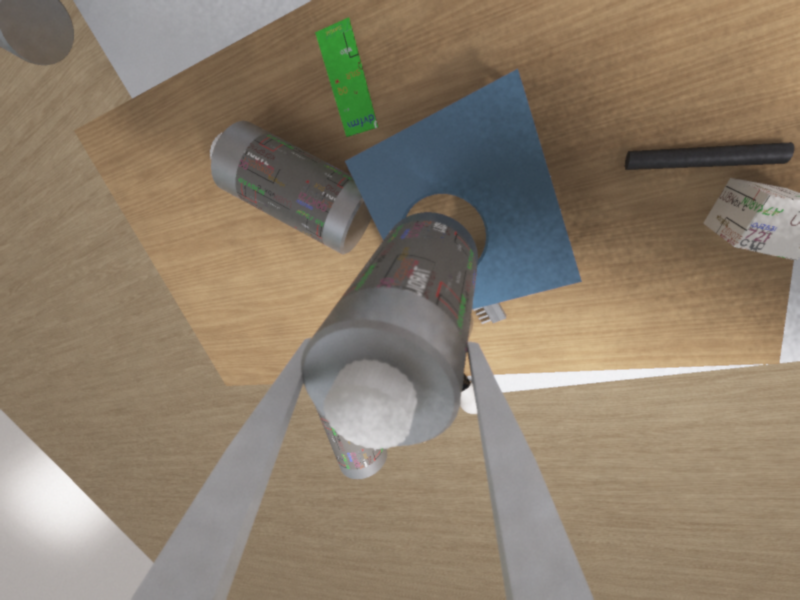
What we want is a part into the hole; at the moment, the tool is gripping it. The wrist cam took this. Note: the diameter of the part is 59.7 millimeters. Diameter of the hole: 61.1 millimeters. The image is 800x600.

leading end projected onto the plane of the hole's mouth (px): [442, 237]
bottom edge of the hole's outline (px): [440, 275]
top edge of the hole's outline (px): [444, 194]
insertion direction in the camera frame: [0.30, -0.47, 0.83]
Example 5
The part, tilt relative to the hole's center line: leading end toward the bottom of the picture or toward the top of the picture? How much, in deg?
1° up
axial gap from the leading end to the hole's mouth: 39 mm
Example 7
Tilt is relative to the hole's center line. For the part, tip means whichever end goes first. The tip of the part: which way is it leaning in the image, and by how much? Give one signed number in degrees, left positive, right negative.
4°
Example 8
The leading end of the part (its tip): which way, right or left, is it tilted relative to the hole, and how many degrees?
Left, 4°
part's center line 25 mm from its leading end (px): [422, 275]
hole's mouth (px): [442, 237]
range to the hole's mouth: 27.0 cm
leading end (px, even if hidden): [429, 257]
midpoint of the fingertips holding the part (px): [391, 342]
